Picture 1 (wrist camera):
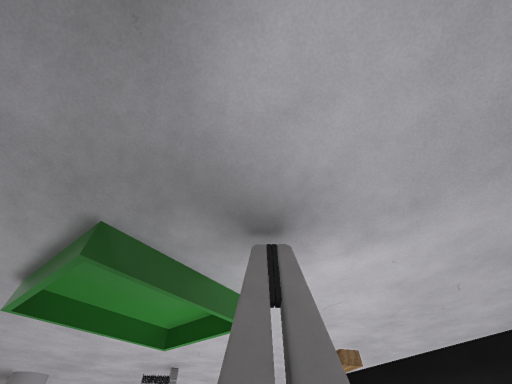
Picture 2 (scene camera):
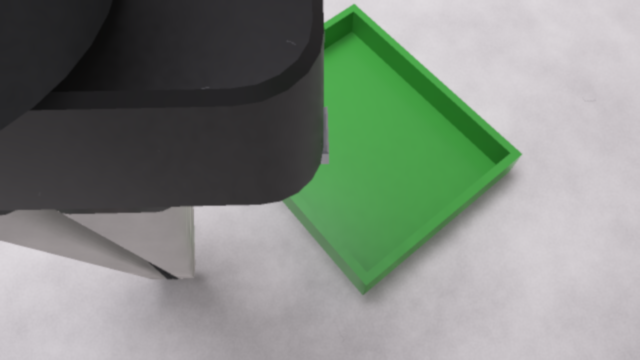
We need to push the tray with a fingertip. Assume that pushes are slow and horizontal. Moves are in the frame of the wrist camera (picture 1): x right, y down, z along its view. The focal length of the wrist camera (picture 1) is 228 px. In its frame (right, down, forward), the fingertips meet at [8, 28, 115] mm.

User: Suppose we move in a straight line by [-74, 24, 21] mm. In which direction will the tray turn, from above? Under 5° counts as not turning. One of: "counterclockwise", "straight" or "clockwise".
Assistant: counterclockwise

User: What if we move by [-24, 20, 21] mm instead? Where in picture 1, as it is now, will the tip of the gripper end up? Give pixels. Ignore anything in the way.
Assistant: [229, 271]
